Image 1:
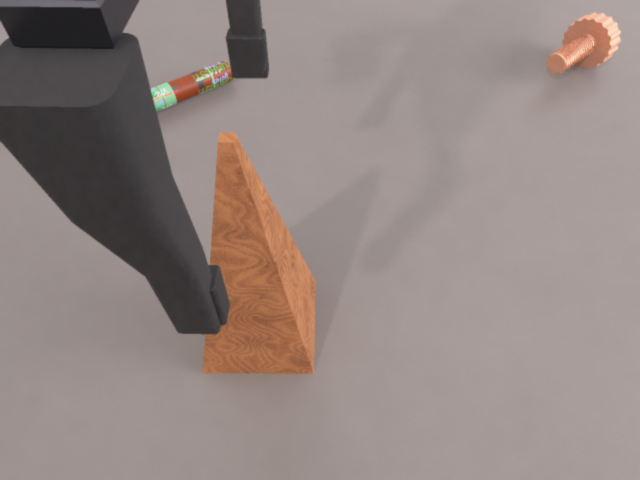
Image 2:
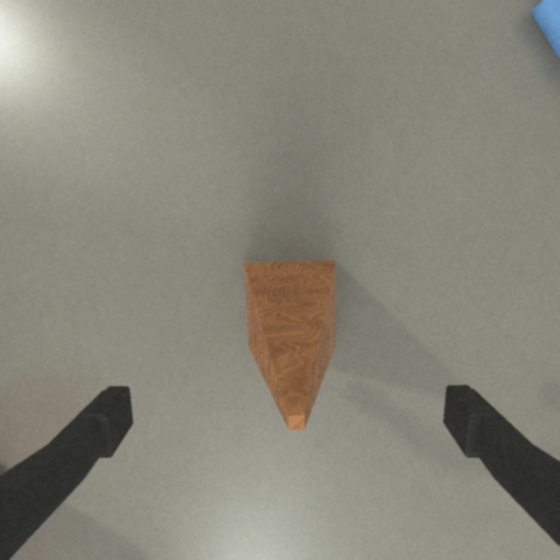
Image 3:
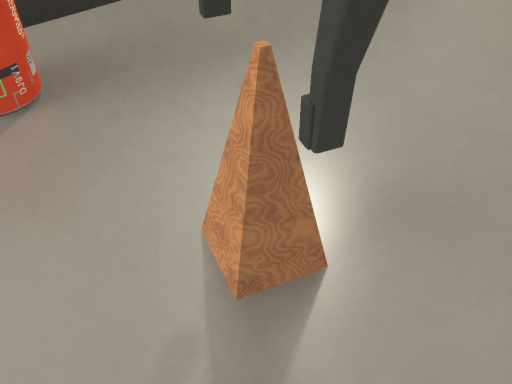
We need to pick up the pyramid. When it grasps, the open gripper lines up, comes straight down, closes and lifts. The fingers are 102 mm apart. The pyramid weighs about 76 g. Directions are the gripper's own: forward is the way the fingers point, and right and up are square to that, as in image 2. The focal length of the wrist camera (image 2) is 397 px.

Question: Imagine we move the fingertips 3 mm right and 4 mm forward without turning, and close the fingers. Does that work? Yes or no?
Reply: Yes

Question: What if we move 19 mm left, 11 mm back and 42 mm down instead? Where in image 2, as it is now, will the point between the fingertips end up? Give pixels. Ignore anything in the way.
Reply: (231, 540)

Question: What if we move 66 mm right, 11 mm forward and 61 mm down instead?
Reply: (459, 531)

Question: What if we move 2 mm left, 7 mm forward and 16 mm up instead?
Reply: (279, 350)

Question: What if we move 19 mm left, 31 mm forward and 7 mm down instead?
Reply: (240, 380)
